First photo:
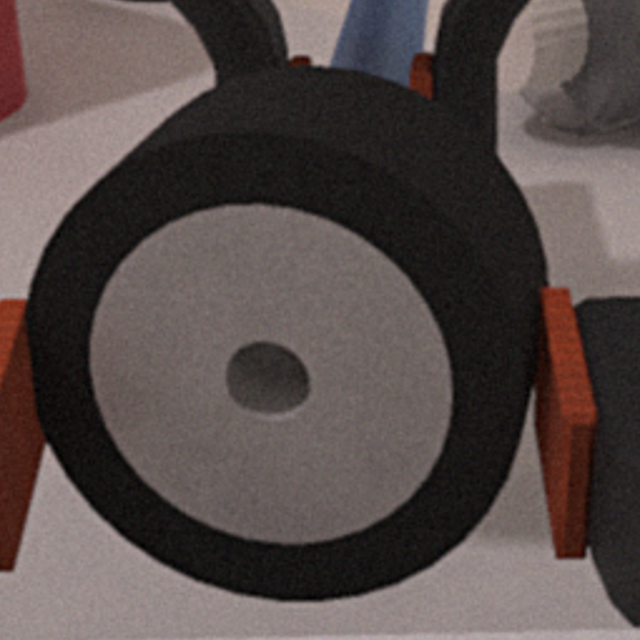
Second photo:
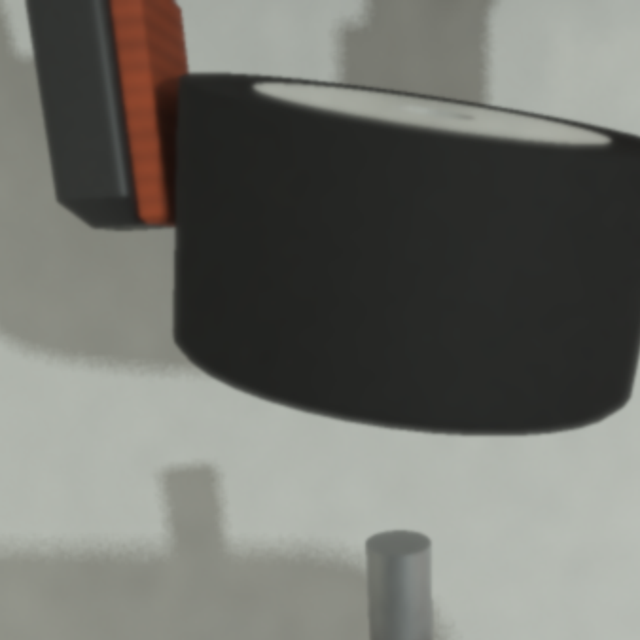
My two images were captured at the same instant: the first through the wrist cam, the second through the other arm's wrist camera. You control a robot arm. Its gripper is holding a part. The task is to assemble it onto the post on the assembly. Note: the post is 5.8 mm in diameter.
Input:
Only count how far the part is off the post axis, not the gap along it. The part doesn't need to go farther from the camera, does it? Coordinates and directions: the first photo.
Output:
No, it doesn't.
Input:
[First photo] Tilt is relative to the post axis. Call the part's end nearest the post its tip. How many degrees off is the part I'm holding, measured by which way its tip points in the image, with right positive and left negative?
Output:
8°
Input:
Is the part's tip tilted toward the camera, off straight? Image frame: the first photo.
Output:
Yes.
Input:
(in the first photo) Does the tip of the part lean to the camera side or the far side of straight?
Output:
It leans to the camera side, by 2°.
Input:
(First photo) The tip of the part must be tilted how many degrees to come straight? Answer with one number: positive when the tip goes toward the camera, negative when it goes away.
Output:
-2°
